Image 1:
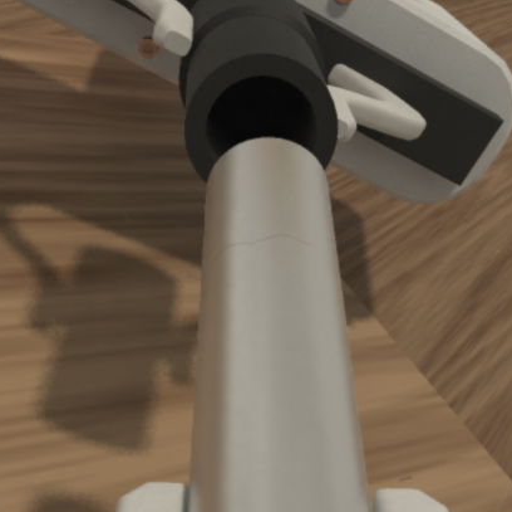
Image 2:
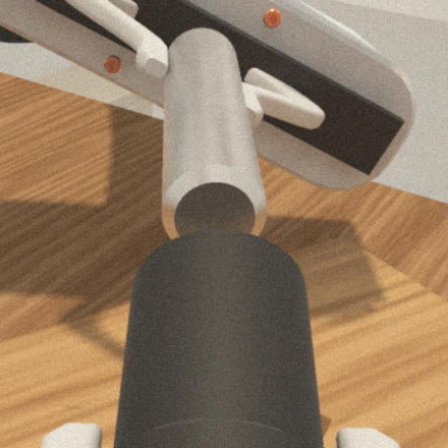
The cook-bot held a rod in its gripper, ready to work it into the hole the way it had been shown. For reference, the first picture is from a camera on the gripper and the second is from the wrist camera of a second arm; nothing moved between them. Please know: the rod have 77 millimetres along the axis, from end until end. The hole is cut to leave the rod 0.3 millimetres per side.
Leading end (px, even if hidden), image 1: x=266, y=185
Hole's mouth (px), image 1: x=261, y=131
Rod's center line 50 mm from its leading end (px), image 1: x=275, y=435
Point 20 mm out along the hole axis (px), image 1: x=268, y=174
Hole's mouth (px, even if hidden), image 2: x=218, y=297
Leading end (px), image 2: x=214, y=218
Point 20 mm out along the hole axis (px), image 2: x=219, y=208
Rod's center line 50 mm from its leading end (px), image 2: x=204, y=103
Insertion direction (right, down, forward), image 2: [-0.06, 0.70, -0.71]
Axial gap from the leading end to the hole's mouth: 20 mm
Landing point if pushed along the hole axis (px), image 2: x=213, y=306
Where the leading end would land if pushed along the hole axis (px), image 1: x=259, y=143
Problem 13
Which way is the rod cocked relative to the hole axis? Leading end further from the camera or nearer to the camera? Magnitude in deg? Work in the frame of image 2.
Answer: Nearer, 10 degrees
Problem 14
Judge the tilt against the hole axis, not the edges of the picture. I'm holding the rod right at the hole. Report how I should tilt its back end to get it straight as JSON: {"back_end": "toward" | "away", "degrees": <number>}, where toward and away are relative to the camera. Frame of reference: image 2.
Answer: {"back_end": "toward", "degrees": 10}
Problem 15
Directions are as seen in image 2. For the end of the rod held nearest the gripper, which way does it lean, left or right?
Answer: left
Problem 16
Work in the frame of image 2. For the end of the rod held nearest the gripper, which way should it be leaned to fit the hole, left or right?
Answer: right
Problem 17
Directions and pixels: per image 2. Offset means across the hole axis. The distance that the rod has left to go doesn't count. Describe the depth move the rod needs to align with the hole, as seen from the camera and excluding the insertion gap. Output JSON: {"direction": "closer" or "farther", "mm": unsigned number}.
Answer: {"direction": "closer", "mm": 2}
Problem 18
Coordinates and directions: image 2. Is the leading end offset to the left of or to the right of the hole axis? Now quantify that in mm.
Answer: Left, 1 mm
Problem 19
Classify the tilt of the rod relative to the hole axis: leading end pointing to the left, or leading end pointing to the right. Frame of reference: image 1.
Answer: Right
